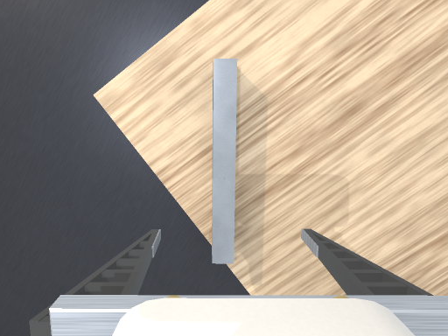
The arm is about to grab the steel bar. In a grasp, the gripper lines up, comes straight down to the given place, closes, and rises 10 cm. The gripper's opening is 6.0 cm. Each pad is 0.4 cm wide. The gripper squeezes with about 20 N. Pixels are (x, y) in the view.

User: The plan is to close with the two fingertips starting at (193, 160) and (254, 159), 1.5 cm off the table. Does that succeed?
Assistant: Yes.
